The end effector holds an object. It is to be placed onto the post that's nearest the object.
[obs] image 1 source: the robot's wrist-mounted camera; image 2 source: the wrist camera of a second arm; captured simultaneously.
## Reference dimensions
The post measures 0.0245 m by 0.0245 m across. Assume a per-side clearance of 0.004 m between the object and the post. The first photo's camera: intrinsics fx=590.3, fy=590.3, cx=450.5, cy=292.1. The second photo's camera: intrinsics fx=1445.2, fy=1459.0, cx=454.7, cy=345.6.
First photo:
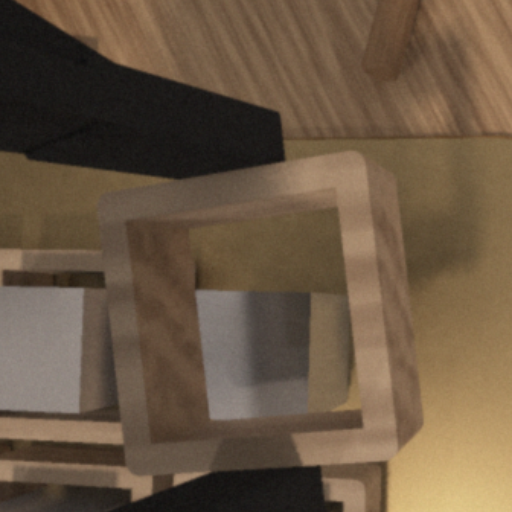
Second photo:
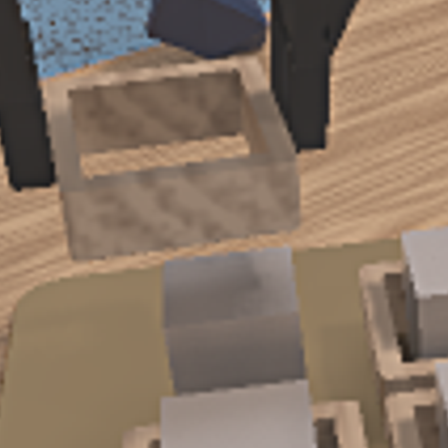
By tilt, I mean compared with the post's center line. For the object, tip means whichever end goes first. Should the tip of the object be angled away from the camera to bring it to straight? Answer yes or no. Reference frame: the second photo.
no
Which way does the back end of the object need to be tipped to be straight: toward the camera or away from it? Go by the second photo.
The back end needs to be tipped away from the camera.
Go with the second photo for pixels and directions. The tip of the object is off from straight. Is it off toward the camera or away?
away
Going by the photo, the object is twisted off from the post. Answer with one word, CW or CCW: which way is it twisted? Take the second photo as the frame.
CCW
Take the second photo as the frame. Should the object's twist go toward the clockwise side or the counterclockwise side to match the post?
clockwise
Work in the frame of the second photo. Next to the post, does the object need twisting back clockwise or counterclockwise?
clockwise
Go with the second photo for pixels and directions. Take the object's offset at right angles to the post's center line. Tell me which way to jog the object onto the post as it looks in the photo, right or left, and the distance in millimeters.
Right, 7.3 millimeters
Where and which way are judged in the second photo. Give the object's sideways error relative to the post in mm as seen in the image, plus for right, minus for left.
-7.3 mm
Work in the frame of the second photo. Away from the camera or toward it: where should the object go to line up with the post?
Toward it
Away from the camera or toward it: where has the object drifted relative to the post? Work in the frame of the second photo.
Away from it
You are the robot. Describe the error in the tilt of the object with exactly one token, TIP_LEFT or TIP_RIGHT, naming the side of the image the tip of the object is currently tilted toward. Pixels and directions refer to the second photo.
TIP_LEFT
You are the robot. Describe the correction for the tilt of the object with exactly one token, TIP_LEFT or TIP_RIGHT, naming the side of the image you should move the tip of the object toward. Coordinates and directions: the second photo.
TIP_RIGHT
